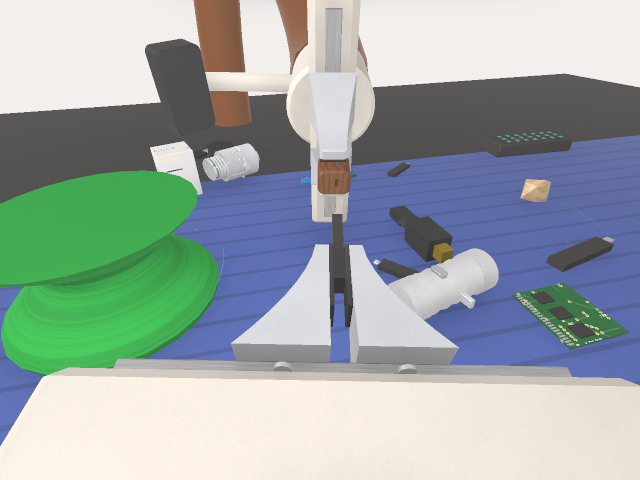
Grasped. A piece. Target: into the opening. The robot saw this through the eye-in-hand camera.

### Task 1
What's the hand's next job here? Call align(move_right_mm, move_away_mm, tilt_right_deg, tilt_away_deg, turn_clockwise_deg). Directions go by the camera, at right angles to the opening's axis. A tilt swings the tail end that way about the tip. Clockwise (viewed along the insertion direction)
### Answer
align(1.1, -1.6, 0, -2, -1)
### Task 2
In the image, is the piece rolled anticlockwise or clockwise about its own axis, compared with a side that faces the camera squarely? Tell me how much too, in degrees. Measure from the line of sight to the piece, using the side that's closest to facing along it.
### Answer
Can't tell exactly from this view: probably between 13° clockwise and 20° anticlockwise. I'd look again from closer, or from another side.
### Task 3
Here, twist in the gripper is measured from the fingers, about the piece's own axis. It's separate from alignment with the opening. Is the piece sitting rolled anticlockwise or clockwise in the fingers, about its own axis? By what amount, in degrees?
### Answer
Can't tell exactly from this view: somewhere between 12° clockwise and 22° anticlockwise. I'd look again from closer, or from another side.
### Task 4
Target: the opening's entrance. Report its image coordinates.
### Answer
[337, 183]
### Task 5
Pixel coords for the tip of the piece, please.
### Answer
[336, 215]
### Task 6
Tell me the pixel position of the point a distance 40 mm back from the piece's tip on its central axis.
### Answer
[338, 283]
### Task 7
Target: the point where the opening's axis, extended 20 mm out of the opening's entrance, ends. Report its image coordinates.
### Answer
[338, 206]
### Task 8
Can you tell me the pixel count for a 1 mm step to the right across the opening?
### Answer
2.0
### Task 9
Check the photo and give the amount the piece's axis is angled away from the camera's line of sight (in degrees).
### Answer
40°
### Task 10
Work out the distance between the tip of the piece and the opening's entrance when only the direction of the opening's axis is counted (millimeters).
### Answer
25 mm
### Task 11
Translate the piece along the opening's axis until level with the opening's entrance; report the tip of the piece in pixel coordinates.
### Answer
[335, 185]
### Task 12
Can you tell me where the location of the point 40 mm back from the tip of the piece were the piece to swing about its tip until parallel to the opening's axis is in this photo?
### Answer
[339, 281]
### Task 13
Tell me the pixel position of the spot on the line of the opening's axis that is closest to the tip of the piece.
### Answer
[338, 212]
